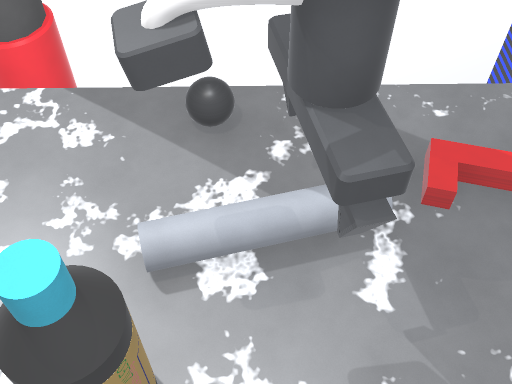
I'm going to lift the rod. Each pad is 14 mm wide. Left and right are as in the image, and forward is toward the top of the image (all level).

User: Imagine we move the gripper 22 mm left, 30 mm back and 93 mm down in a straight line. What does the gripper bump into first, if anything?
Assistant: The table
